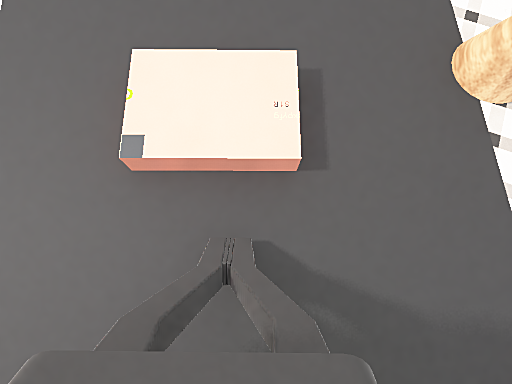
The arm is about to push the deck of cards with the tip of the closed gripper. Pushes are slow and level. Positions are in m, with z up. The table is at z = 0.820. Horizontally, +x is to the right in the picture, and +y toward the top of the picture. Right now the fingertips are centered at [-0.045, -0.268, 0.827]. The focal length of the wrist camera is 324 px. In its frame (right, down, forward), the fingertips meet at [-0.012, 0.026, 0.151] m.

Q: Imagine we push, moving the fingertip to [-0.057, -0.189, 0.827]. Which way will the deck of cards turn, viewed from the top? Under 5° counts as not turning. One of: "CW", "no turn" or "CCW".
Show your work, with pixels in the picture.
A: The push goes from [230, 247] to [211, 98].
In the picture, it goes mostly up.
The center of mass is at [214, 110].
The push's line passes through the center of mass.
Pushing up, through the center of mass, slides it with almost no turn.
Answer: no turn

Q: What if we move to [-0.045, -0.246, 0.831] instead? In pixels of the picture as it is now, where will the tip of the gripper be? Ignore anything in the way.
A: [231, 199]

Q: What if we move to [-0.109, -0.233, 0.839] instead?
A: [88, 167]

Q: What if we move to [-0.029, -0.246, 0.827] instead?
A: [263, 202]

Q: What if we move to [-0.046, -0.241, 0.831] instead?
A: [229, 188]

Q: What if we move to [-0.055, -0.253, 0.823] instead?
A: [211, 217]

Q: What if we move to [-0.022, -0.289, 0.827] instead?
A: [281, 295]
